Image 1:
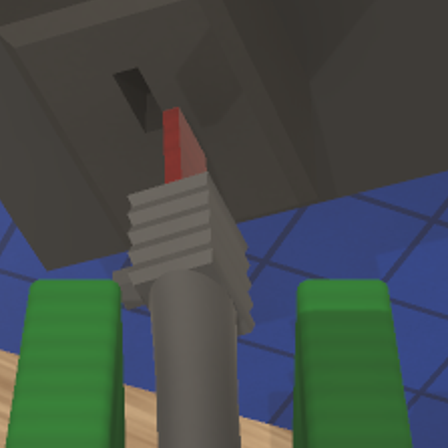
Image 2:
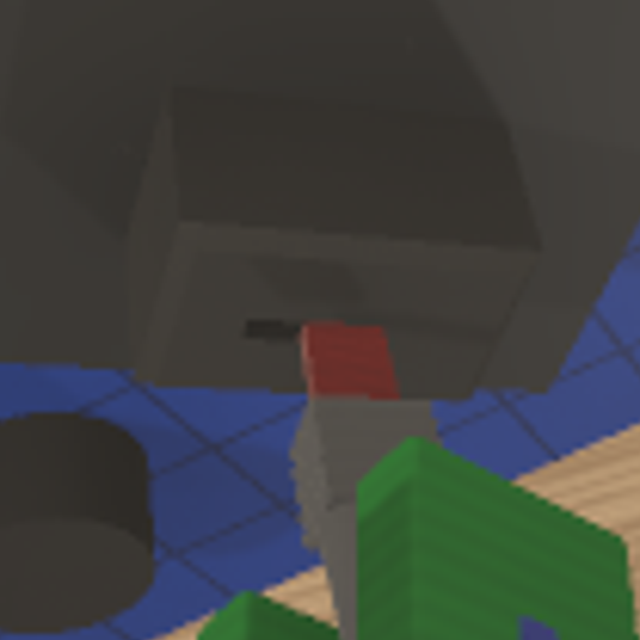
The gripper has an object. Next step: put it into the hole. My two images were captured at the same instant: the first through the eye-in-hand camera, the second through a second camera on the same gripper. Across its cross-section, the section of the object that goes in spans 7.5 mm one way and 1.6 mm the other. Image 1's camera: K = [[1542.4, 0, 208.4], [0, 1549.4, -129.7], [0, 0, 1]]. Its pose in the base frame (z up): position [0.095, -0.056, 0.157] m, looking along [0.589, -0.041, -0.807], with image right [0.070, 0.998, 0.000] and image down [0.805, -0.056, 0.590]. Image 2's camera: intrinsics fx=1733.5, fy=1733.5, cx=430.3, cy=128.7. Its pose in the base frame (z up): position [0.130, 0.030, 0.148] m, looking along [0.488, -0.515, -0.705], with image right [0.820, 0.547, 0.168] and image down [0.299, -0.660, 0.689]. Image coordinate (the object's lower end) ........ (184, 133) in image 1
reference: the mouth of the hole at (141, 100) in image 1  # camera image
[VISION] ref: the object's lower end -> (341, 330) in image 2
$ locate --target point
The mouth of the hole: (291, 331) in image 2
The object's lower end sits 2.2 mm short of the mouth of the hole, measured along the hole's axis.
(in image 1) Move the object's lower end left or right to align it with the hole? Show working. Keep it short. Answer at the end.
Tip at (184, 133), hole at (141, 100)
Gap along the axis ≈ 2.2 mm
Pushed straight in, it lands at (184, 117)
Its miss has a component of 43.7 px right
Scale that way ≈ 10.13 px/mm
Offset = 43.7 / 10.13 = 4.3 mm
Final answer: left
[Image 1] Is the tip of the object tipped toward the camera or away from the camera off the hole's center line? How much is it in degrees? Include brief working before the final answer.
If it were straight, the object would be seen about 46° from end-on
It's seen about 45° from end-on
Its back end leans 46 - 45 = 1° toward the camera, so its tip points away from the camera
Final answer: away, 1°
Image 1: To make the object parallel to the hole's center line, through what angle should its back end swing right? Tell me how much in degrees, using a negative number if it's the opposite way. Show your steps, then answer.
Tip at (184, 133)
30 mm back along its center line: (197, 395)
If it were straight, that would be at (179, 399)
The difference has a component of 17.4 px right
At about 12.15 px/mm, that's 17.4 / 12.15 = 1.4 mm
Its back end leans asin(1.4 / 30) = 3° that way, so its tip points left
Final answer: -3
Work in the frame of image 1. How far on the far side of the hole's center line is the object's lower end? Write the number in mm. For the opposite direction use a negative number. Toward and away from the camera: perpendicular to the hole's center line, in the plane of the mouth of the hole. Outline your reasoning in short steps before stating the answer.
Image 1: tip at (184, 133), hole at (141, 100)
Image 2: tip at (341, 330), hole at (291, 331)
Let g be the gap along the axis, d the offset away from image 1's camera, and s the offset to the right in image 1
s ≈ 4.3 mm
In image 1 it looks 3.0 mm out along the axis: 0.7 g + 0.71 d - 0.01 s = 3.0
In image 2 it looks 4.4 mm across the axis (right is positive): 0.74 d + 0.67 s = 4.4
Solving: g = 2.3 mm, d = 2.1 mm
Final answer: 2.1
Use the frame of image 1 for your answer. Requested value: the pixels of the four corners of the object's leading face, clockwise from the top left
(162, 110), (178, 105), (205, 156), (190, 160)
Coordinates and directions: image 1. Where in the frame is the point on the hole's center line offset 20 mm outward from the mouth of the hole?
(133, 263)
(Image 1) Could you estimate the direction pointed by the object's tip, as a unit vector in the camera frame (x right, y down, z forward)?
[-0.05, -0.58, 0.81]
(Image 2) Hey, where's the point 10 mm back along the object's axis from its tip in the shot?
(358, 416)
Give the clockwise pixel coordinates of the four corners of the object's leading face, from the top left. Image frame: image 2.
(302, 321), (383, 326), (378, 338), (298, 334)
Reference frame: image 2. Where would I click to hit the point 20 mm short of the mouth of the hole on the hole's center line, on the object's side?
(317, 518)
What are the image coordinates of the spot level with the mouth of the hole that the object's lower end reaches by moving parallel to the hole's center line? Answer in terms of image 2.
(337, 311)
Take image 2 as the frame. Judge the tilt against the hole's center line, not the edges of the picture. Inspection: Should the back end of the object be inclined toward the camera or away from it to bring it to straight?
The back end should be inclined 3° away from the camera.
